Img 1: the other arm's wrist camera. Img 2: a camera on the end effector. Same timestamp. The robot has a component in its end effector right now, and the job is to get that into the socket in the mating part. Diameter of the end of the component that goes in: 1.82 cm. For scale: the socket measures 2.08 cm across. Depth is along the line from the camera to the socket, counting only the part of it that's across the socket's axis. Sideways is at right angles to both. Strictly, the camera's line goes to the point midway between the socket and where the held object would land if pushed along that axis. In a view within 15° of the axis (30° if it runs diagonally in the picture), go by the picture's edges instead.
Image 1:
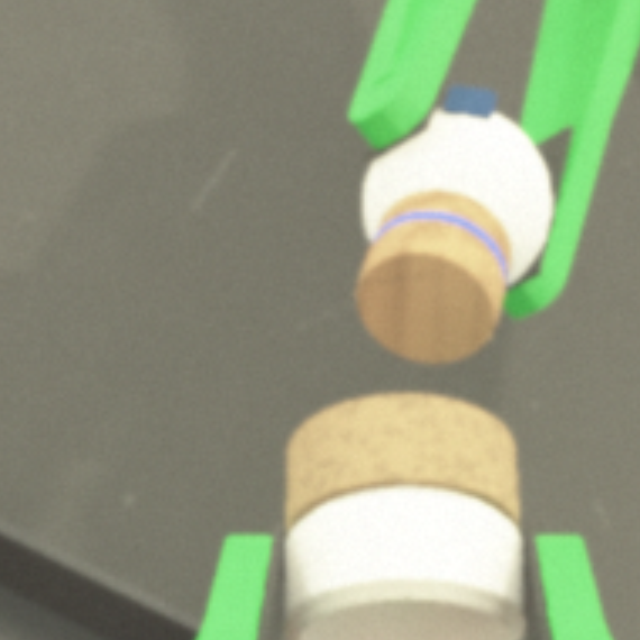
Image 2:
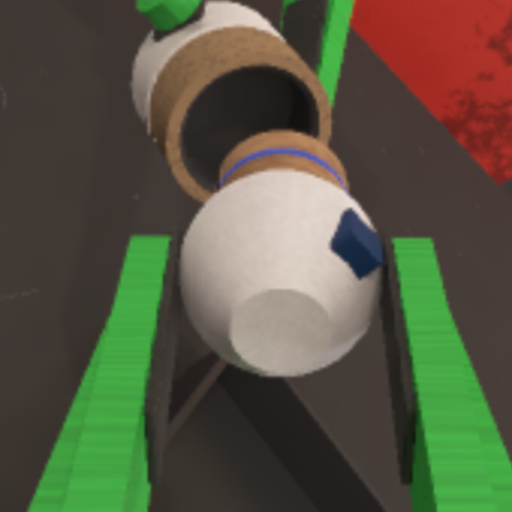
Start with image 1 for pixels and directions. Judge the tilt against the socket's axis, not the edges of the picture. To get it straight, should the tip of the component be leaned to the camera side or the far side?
Lean it 15° to the far side.

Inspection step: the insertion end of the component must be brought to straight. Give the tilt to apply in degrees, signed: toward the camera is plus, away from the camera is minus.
-15°

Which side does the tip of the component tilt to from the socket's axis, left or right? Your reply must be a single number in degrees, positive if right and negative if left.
-12

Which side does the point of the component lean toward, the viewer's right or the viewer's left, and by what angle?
The viewer's left, 12°

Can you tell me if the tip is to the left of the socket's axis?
no

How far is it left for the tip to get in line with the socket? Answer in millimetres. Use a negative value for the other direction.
3

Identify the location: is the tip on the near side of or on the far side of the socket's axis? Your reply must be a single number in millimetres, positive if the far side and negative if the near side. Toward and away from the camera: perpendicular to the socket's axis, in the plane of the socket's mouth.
1
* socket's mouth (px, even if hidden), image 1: (401, 456)
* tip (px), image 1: (425, 309)
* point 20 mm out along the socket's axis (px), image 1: (398, 318)
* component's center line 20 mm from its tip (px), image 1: (453, 216)
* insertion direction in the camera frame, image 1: [0.02, 0.90, -0.44]
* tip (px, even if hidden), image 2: (281, 187)
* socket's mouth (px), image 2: (250, 133)
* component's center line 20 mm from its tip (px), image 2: (281, 262)
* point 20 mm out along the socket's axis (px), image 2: (294, 193)
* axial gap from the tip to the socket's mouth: 22 mm
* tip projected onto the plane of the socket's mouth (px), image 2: (235, 122)
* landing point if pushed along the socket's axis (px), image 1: (429, 458)

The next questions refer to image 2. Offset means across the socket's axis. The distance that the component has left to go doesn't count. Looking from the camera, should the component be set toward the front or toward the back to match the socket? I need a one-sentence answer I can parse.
It should be set toward the back.

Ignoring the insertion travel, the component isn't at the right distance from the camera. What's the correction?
Move it farther from the camera.
